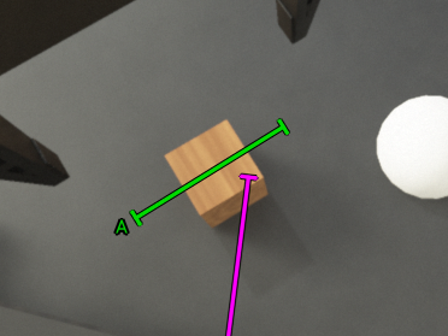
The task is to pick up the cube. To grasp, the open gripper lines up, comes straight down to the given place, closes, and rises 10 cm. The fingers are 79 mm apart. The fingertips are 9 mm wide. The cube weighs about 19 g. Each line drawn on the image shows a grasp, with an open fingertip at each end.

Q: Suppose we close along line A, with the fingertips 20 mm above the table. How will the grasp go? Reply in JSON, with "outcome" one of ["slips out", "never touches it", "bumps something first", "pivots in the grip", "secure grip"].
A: {"outcome": "secure grip"}
